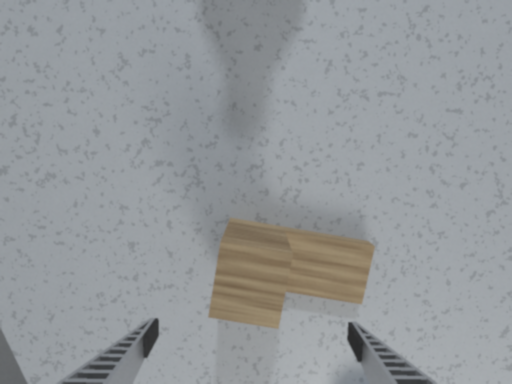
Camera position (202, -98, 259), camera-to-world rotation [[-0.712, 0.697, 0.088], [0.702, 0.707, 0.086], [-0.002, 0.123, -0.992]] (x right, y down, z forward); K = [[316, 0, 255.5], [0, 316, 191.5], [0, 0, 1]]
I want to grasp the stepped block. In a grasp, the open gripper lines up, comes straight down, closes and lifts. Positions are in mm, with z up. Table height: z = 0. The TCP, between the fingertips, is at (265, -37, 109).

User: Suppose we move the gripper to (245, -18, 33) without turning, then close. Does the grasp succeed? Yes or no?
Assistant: No
